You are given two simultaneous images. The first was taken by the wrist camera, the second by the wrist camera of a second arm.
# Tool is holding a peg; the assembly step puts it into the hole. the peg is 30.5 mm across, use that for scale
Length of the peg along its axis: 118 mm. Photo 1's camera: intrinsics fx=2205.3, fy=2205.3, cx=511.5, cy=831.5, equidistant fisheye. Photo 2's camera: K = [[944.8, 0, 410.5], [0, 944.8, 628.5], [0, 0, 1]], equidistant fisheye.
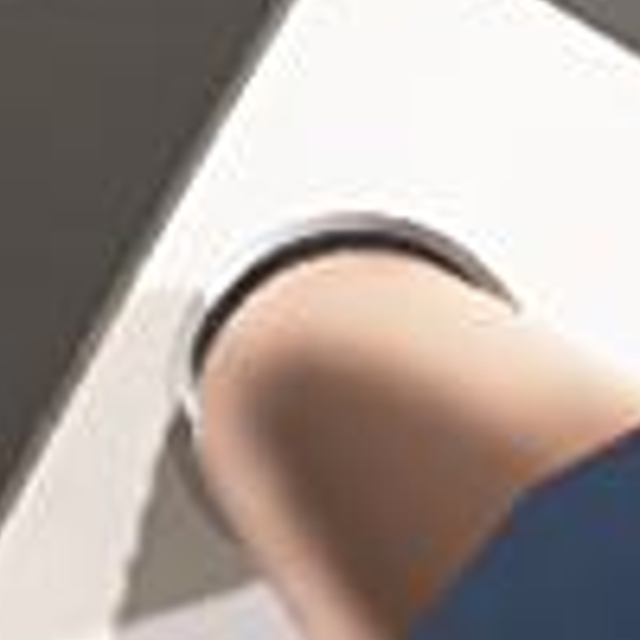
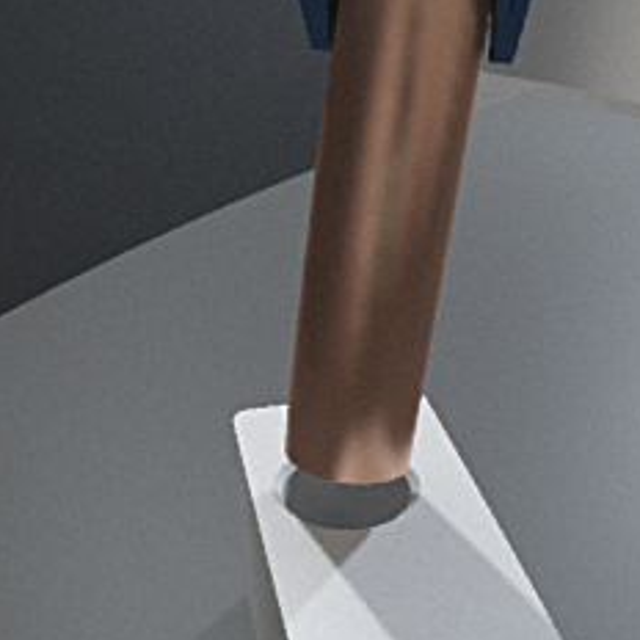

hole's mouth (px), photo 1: (353, 399)
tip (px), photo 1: (360, 418)
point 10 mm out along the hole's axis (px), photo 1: (358, 423)
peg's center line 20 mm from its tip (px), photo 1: (413, 466)
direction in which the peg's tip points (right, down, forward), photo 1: [-0.28, -0.37, 0.89]
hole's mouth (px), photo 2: (346, 484)
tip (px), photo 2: (347, 453)
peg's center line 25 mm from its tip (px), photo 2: (360, 355)
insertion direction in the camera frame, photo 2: [-0.05, 0.72, 0.69]
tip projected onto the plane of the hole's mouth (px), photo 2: (347, 483)
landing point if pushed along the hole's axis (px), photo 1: (355, 398)
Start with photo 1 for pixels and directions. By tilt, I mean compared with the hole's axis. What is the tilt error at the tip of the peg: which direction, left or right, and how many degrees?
Left, 10°
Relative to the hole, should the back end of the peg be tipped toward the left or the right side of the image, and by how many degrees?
Toward the left side, 10 degrees
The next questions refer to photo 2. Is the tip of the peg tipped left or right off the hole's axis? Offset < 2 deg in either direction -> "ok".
left
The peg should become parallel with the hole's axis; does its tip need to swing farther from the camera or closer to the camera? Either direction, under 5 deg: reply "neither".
farther
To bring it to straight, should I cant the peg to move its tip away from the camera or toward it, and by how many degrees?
Tip away from the camera, 7°
